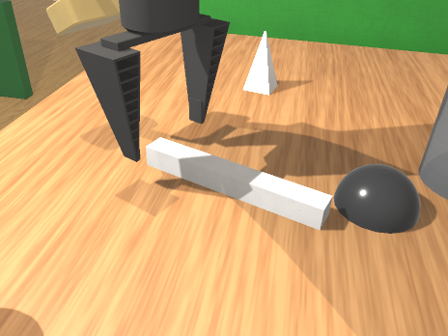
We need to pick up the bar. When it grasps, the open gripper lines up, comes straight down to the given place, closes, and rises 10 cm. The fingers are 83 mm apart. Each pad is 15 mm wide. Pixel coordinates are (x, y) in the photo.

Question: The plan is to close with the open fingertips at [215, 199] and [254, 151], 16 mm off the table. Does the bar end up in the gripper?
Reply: Yes.
